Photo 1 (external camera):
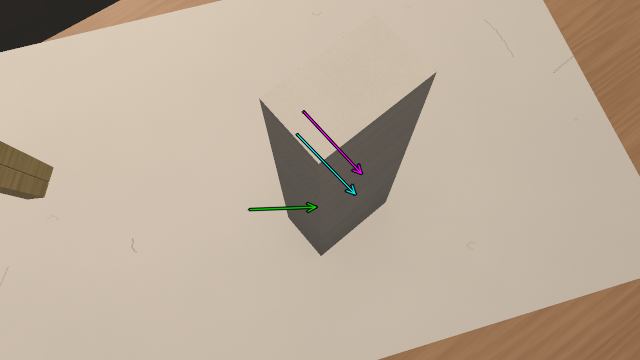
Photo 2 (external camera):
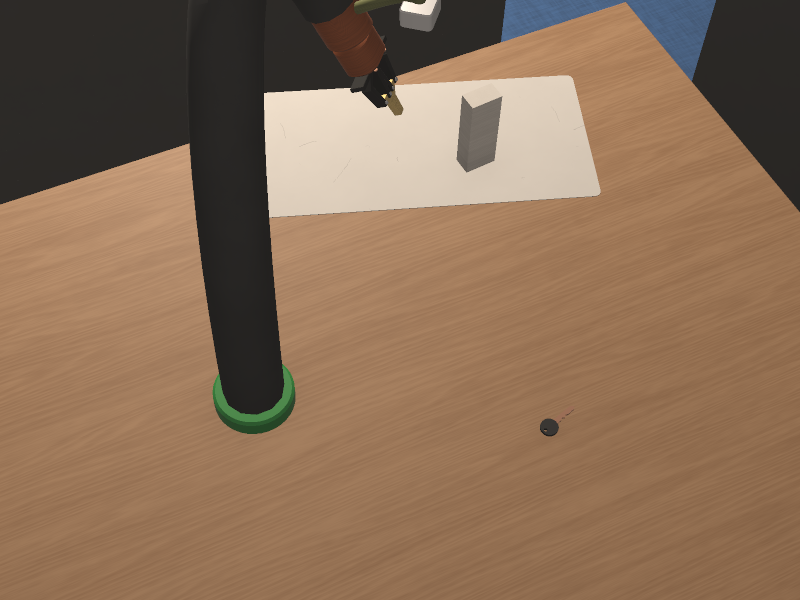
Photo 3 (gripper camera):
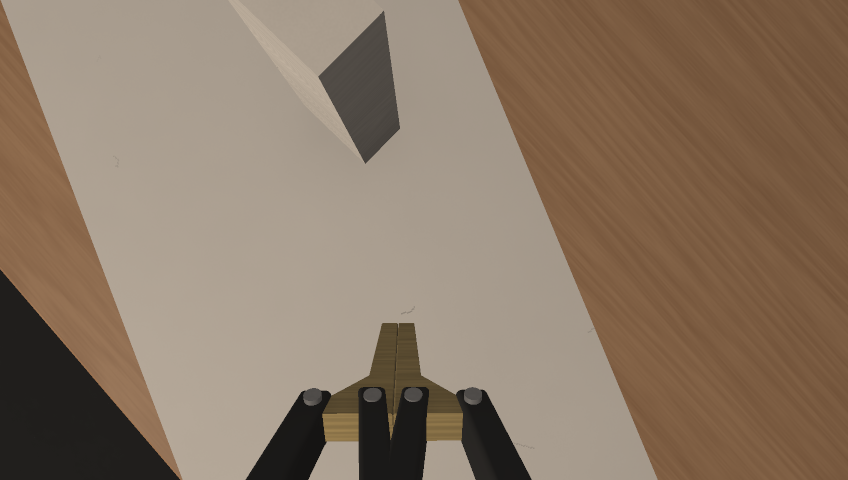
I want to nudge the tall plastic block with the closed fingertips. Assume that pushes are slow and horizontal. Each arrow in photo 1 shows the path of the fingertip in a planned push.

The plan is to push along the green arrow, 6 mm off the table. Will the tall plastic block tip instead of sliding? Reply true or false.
false
